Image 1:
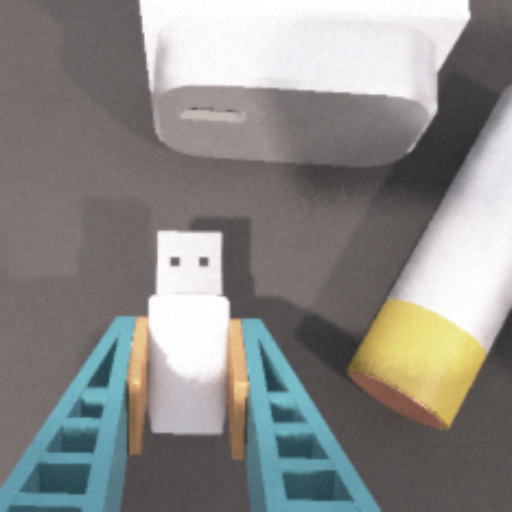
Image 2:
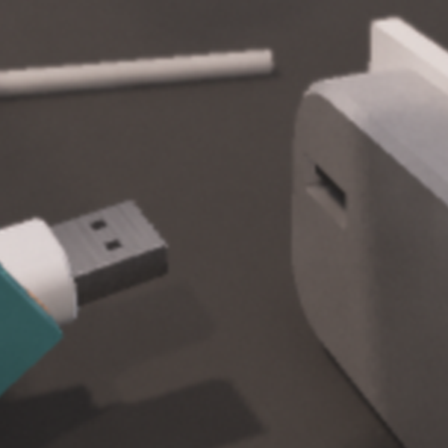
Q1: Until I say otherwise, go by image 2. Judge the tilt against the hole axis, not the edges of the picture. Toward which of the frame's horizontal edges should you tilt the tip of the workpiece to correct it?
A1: Toward the bottom edge

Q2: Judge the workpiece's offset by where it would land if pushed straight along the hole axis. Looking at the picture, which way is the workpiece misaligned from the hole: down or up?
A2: Down

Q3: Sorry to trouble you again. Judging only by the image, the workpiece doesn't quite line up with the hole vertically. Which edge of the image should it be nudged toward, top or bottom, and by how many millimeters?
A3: Top, 0.8 mm

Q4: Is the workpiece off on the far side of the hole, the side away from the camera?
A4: Yes

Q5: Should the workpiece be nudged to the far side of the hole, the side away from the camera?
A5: No

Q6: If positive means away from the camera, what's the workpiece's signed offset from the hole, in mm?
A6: +3.1 mm
